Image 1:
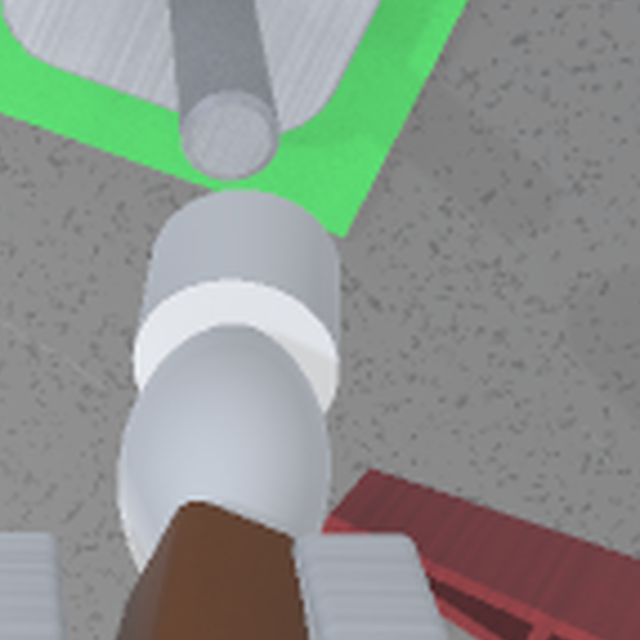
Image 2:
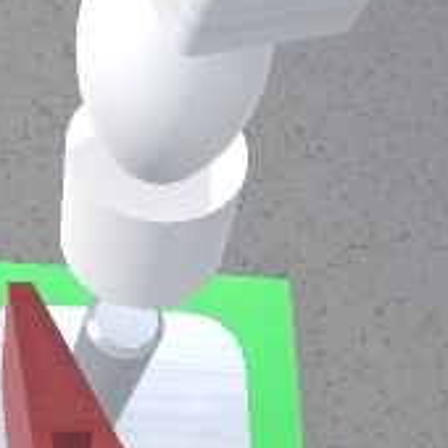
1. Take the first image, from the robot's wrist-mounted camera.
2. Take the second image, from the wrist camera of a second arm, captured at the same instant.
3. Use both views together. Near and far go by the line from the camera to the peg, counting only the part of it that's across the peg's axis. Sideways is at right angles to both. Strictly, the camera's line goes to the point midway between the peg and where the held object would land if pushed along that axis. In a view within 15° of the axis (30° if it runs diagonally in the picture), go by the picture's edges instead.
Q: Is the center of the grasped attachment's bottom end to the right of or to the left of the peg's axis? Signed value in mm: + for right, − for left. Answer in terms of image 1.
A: 0

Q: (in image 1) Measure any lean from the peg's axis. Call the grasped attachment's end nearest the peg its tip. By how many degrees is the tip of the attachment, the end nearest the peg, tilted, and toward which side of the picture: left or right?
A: 7° to the right

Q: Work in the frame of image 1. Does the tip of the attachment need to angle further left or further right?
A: Further left

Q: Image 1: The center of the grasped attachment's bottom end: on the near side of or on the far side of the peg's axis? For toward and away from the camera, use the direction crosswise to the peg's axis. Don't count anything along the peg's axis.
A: far side

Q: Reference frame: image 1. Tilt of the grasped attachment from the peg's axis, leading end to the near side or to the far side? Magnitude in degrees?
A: near side, 1°
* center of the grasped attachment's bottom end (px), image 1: (245, 270)
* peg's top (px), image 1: (231, 141)
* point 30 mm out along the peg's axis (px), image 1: (248, 264)
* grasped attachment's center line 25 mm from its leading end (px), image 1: (230, 406)
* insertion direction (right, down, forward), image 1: [0.05, -0.41, 0.91]
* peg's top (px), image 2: (126, 318)
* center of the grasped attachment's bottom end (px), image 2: (141, 240)
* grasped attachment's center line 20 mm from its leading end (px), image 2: (159, 137)
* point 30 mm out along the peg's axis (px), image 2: (170, 217)
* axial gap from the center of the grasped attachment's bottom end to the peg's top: 26 mm
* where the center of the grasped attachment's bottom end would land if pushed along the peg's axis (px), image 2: (107, 324)
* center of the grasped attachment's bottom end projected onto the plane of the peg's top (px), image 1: (230, 164)

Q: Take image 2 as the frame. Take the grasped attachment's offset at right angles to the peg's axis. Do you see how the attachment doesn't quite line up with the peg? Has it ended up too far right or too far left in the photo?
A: It's ended up too far left.

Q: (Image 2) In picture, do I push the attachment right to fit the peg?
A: Yes
